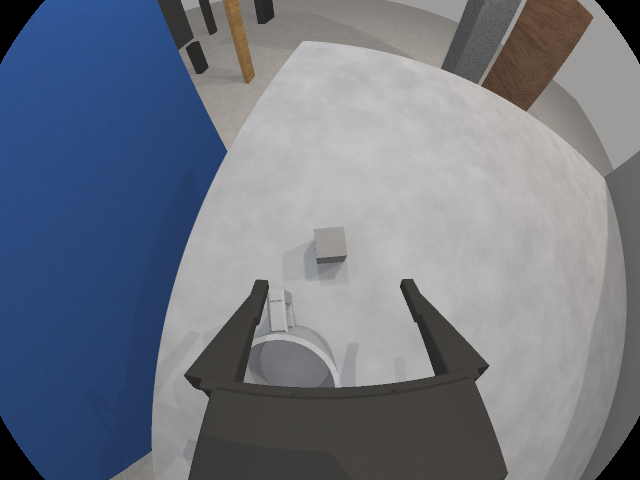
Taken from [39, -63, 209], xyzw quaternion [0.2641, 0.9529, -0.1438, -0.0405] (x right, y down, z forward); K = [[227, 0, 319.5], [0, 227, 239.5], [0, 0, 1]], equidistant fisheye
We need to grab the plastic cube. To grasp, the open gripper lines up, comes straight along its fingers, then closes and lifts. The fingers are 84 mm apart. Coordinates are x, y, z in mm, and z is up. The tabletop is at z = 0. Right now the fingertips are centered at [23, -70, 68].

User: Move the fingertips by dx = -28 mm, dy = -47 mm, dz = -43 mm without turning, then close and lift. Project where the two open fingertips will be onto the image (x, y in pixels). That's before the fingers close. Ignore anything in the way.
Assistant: [282, 225] and [378, 226]

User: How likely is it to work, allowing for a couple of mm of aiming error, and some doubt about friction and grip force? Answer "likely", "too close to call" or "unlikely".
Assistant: too close to call

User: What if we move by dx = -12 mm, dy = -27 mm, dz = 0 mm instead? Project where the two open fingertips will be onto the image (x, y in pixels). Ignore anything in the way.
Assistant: [266, 239] and [392, 240]

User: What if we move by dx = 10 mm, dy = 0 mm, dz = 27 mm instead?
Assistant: [242, 287] and [403, 287]
